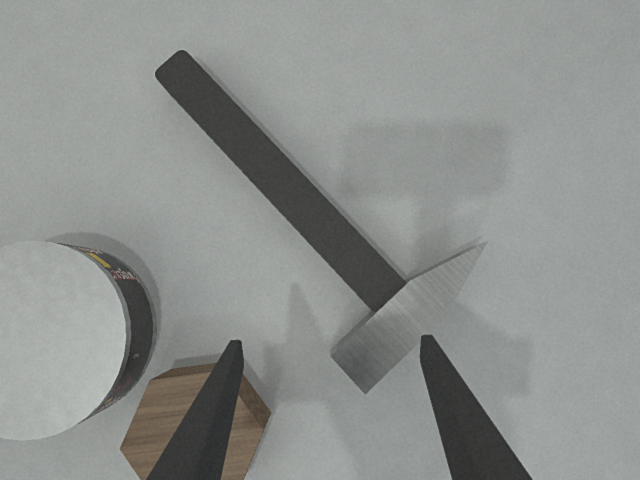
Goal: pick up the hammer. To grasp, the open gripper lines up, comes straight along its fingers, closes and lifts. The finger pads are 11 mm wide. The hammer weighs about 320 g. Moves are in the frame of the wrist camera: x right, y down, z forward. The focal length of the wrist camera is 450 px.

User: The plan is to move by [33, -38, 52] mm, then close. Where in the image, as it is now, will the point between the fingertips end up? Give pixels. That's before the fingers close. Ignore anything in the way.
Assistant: [404, 233]

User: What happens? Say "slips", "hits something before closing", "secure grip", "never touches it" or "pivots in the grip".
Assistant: never touches it
